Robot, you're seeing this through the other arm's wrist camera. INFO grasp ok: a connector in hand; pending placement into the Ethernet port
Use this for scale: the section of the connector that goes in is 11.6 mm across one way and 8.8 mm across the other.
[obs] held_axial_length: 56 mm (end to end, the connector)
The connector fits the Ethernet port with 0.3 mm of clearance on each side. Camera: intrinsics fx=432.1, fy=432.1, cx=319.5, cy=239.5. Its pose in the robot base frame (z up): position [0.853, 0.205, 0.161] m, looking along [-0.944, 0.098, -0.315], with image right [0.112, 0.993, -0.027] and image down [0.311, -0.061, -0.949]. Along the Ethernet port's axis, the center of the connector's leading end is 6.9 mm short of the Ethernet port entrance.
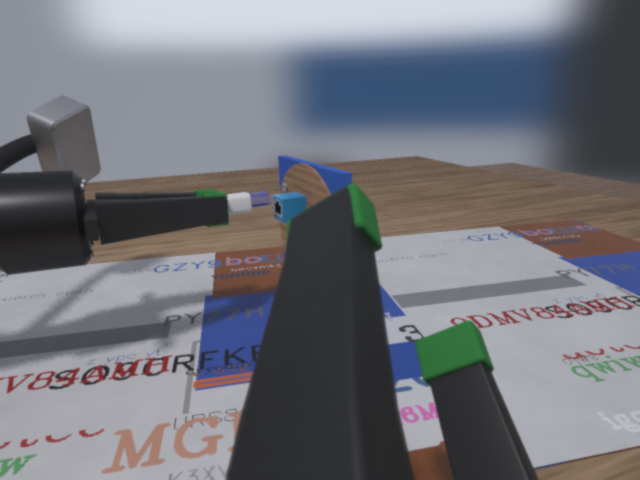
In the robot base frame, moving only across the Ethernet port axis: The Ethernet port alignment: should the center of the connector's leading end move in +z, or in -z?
-z
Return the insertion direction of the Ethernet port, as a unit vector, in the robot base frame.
[-0.35, 0.94, 0.00]
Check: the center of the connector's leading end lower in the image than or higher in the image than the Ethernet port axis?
Higher
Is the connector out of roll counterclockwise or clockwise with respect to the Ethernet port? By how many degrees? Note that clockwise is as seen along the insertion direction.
Unclear from this view: probably between 15° clockwise and 14° counterclockwise. I'd look again from closer, or from another side.
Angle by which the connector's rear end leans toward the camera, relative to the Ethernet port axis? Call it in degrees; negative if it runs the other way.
1
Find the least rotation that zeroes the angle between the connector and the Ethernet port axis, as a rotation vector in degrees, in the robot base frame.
[0, 0, -1]
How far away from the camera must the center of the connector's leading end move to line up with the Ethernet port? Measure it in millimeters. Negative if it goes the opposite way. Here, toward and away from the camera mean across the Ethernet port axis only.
1.8
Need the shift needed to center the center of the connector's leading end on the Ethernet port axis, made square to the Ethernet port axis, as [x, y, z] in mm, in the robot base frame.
[0.2, 0.1, -8.3]
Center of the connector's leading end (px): [268, 199]
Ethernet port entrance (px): [277, 209]
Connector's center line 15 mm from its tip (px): [248, 201]
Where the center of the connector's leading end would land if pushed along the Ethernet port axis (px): [277, 197]
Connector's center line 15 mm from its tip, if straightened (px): [248, 201]
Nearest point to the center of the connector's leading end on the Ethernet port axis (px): [269, 210]
